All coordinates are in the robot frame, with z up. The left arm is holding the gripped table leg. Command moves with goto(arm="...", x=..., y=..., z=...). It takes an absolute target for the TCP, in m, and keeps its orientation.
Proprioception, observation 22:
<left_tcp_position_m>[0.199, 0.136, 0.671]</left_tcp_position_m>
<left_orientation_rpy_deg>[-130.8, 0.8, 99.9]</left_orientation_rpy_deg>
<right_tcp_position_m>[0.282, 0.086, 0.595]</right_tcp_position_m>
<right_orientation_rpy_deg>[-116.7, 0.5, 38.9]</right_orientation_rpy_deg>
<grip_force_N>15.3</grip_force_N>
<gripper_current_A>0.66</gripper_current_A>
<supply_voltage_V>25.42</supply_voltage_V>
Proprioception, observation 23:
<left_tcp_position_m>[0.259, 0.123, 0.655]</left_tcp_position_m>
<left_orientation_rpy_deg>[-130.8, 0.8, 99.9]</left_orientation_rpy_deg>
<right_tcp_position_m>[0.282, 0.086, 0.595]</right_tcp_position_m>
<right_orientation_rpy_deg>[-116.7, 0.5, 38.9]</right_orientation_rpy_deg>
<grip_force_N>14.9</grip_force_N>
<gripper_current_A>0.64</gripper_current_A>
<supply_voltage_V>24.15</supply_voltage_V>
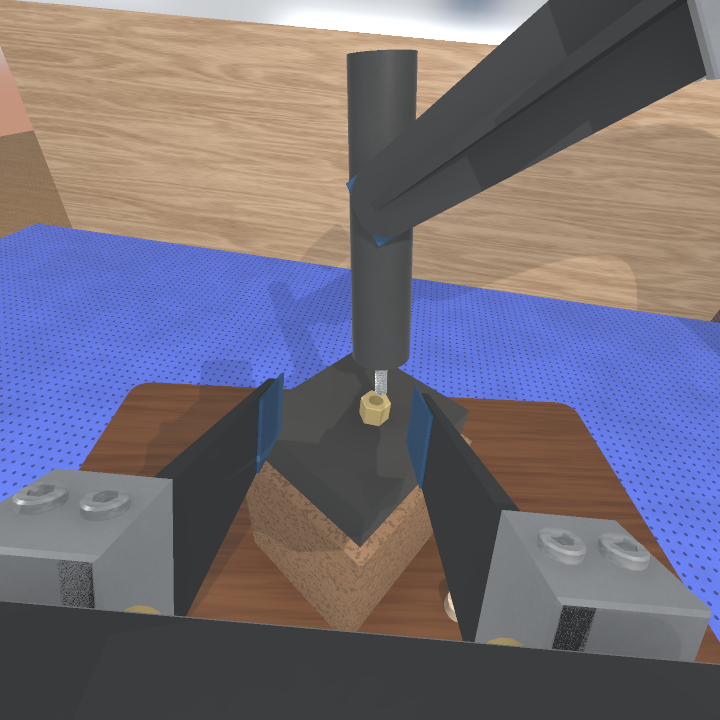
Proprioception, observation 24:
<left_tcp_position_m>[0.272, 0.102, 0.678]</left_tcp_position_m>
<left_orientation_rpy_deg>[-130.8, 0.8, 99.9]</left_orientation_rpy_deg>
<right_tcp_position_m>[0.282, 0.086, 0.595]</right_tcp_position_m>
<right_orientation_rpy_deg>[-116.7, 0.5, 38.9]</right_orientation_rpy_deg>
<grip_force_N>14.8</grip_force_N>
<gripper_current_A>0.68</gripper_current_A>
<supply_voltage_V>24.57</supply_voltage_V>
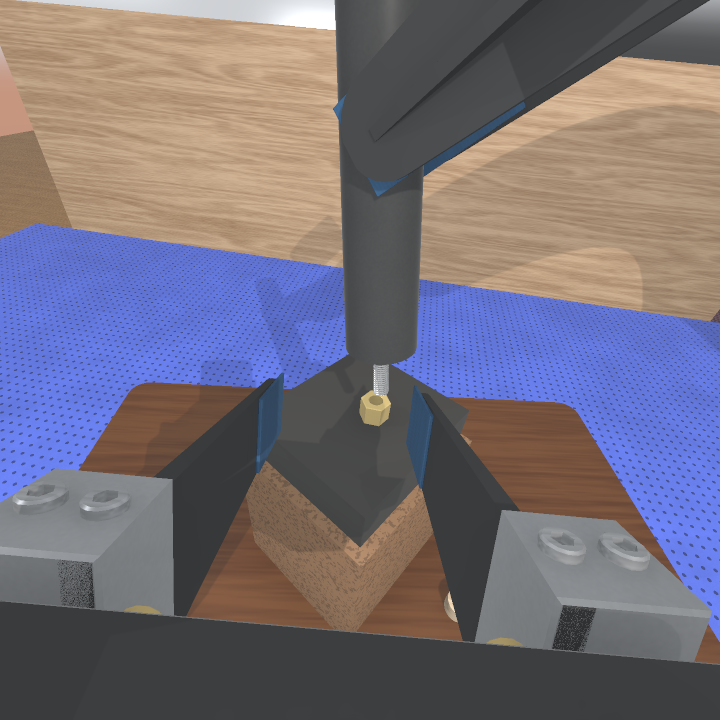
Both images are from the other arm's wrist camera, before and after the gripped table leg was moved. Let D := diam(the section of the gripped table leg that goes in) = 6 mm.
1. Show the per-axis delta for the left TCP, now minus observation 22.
[0.073, -0.034, 0.007]
